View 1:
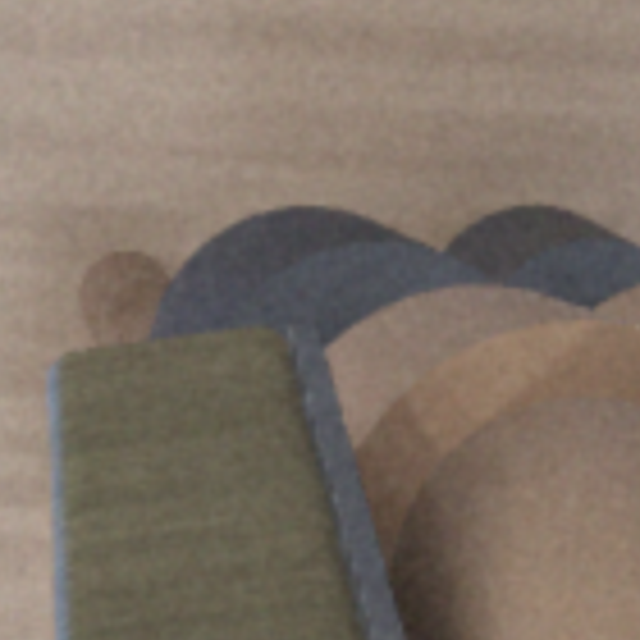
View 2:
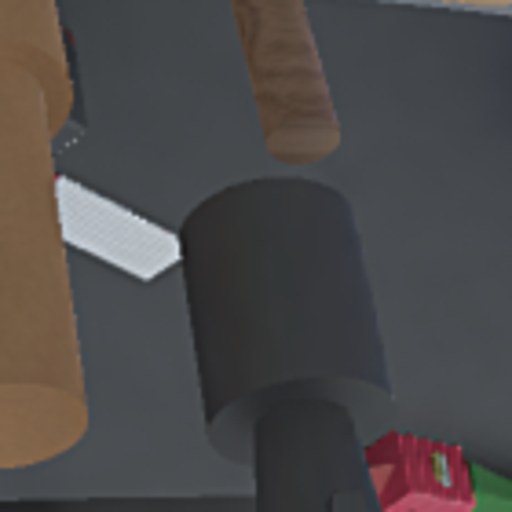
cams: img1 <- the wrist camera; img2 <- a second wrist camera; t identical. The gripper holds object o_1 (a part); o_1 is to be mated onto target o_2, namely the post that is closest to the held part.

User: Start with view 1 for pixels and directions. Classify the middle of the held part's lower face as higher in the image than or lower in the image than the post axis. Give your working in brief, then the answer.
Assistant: Leading end at [303, 364], post at [225, 461]
Gap along the axis ≈ 4.9 mm
Pushed straight on, it lands at [288, 347]
Its miss has a component of 112.7 px toward the top of the picture
Scale that way ≈ 21.28 px/mm
Offset = 112.7 / 21.28 = 5.3 mm
=> Higher
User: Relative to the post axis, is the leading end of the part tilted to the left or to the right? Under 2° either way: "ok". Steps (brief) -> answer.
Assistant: Leading end at [303, 364]
50 mm back along its center line: [567, 577]
If it were straight, that would be at [536, 635]
The difference has a component of 29.8 px to the right
At about 33.26 px/mm, that's 29.8 / 33.26 = 0.9 mm
Its rear end leans asin(0.9 / 50) = 1° that way, so its leading end points to the left
=> ok
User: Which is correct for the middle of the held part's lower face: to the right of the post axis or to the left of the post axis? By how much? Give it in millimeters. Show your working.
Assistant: Leading end at [303, 364], post at [225, 461]
Gap along the axis ≈ 4.9 mm
Pushed straight on, it lands at [288, 347]
Its miss has a component of 62.3 px to the right
Scale that way ≈ 21.4 px/mm
Offset = 62.3 / 21.4 = 2.9 mm
=> Right, 2.9 mm
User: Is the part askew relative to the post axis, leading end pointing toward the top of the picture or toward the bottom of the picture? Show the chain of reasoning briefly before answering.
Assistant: Leading end at [303, 364]
50 mm back along its center line: [567, 577]
If it were straight, that would be at [536, 635]
The difference has a component of 57.6 px toward the top of the picture
At about 32.83 px/mm, that's 57.6 / 32.83 = 1.8 mm
Its rear end leans asin(1.8 / 50) = 2° that way, so its leading end points toward the bottom of the picture
=> Down
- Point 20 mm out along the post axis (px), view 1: [281, 555]
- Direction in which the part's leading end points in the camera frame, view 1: [-0.11, -0.21, 0.97]
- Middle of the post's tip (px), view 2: [303, 140]
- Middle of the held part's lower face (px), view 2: [266, 228]
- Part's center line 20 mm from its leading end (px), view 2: [306, 445]
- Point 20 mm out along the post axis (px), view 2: [355, 345]
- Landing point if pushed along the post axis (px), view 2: [255, 182]
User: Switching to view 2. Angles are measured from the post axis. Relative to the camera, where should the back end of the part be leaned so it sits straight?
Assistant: Toward the camera
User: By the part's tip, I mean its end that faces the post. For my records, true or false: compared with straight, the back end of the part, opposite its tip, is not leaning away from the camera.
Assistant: False
